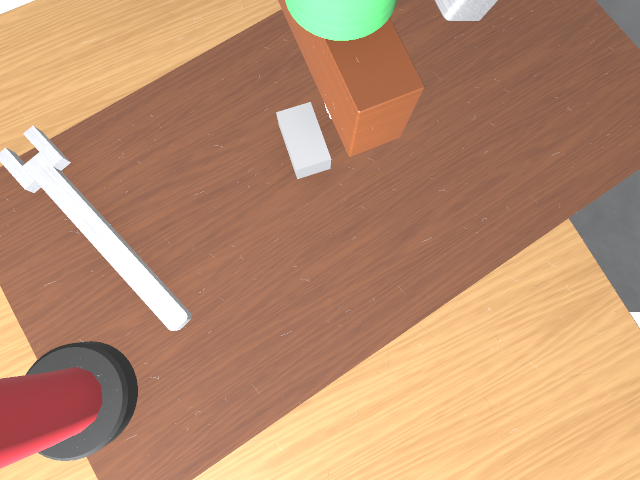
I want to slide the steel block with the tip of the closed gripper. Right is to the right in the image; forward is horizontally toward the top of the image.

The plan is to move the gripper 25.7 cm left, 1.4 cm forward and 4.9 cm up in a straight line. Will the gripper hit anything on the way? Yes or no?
Yes
